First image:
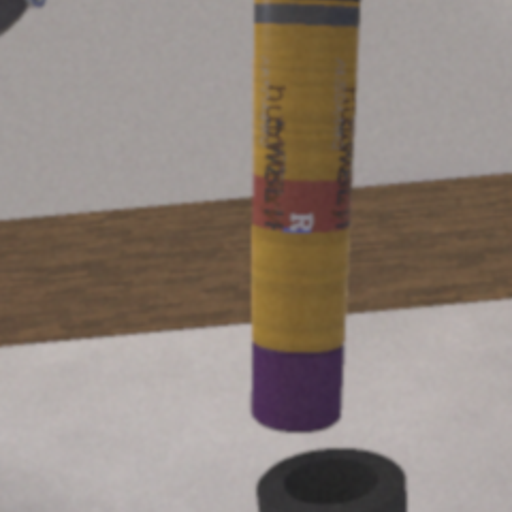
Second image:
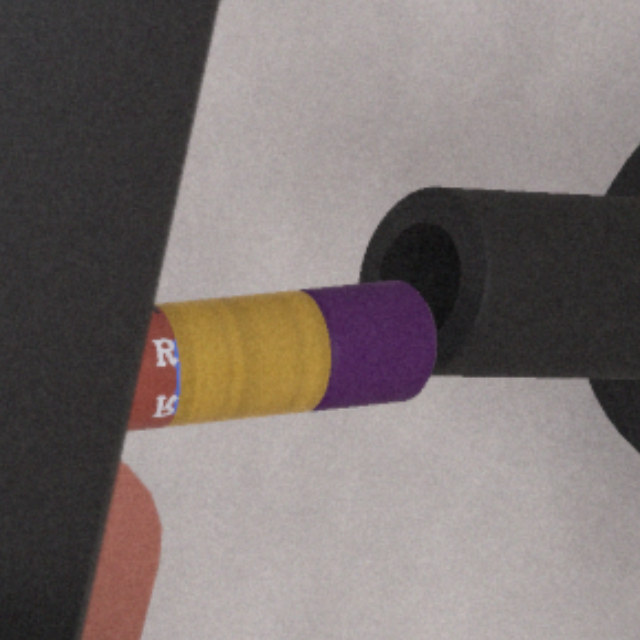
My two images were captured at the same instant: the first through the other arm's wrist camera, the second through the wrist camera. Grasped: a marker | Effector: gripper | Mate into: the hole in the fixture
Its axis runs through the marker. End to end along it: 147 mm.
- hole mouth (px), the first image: (330, 480)
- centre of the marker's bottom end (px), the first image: (296, 419)
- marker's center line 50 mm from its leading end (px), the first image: (304, 121)
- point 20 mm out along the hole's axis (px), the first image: (322, 374)
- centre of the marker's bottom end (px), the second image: (403, 340)
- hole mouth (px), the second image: (416, 282)
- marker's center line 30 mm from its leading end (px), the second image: (186, 363)
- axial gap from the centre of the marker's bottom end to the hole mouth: 8 mm
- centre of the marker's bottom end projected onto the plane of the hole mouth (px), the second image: (453, 341)
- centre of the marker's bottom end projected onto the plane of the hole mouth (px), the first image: (299, 456)

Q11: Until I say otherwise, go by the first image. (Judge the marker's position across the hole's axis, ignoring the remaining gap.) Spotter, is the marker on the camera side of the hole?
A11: No

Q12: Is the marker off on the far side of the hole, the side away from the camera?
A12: Yes

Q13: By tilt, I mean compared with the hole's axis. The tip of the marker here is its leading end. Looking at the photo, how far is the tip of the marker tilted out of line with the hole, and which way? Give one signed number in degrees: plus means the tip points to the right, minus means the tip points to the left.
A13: -7°

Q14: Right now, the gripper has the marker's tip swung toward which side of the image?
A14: Left

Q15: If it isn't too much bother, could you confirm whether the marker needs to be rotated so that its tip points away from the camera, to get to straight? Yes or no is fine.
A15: Yes

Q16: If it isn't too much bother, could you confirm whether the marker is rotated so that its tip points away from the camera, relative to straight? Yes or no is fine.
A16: No
